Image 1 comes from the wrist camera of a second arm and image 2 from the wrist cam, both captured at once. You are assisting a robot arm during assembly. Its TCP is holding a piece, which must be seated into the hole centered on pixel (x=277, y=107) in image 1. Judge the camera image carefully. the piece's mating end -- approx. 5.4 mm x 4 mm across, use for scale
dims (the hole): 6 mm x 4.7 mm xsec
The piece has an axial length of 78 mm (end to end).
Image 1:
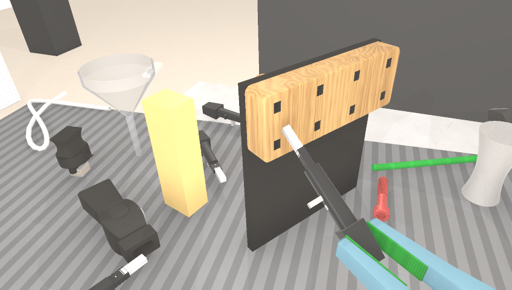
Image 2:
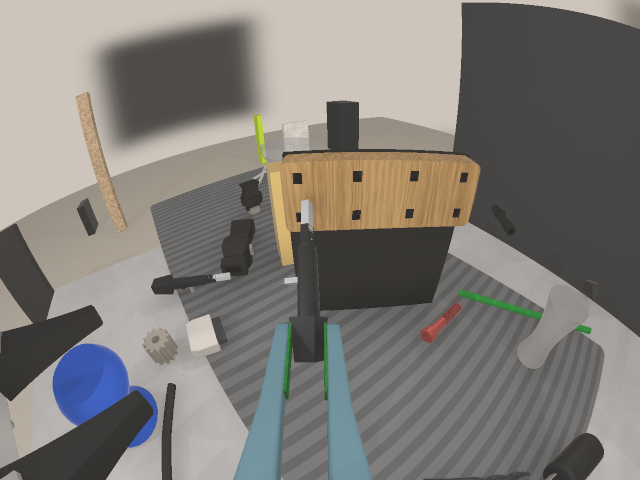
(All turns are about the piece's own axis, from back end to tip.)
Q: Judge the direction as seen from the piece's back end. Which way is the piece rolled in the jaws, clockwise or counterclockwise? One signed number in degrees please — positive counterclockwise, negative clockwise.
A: 23

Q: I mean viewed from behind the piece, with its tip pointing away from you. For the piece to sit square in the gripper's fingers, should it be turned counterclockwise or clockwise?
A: Clockwise

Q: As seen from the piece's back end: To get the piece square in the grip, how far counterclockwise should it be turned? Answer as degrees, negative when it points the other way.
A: -23
